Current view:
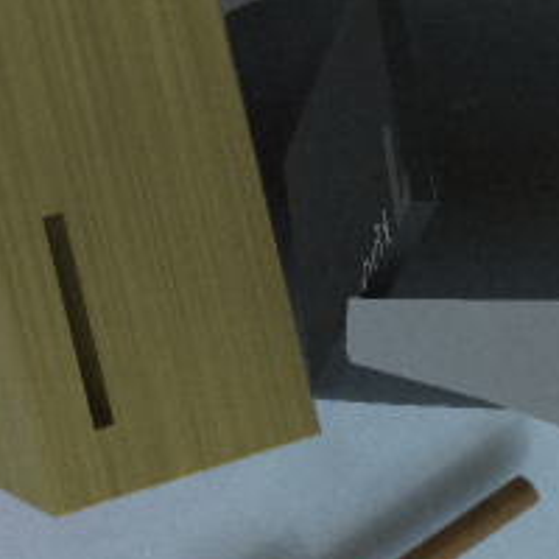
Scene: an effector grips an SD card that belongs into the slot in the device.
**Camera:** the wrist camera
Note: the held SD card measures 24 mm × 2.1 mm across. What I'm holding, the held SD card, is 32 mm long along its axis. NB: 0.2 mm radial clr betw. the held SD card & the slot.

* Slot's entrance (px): x=78, y=321
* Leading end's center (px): x=308, y=272
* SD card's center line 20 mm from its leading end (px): x=362, y=154
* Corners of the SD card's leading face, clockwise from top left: x=282, y=161, x=304, y=162, x=335, y=390, x=311, y=390
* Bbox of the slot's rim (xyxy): [41, 211, 114, 430]
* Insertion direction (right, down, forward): [-0.22, -0.03, 0.97]
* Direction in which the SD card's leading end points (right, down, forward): [-0.02, 0.50, 0.86]
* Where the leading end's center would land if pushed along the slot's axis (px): x=158, y=256
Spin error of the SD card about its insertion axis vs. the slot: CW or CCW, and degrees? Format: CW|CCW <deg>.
CW 19
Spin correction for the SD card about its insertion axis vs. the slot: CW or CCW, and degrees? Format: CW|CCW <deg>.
CCW 19
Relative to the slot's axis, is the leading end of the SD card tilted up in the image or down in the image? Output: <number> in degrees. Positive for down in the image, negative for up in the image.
30
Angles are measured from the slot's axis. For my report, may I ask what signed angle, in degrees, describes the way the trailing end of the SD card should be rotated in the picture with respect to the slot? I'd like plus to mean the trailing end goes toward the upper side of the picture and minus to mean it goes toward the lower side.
-30°
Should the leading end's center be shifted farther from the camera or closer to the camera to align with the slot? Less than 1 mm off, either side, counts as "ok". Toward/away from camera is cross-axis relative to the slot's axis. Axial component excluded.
Closer
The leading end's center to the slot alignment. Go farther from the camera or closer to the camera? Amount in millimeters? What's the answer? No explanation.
8 mm closer
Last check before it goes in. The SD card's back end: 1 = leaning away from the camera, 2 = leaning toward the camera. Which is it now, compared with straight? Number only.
2
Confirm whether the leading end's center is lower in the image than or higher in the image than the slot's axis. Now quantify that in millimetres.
9 mm higher
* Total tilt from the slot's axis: 34°
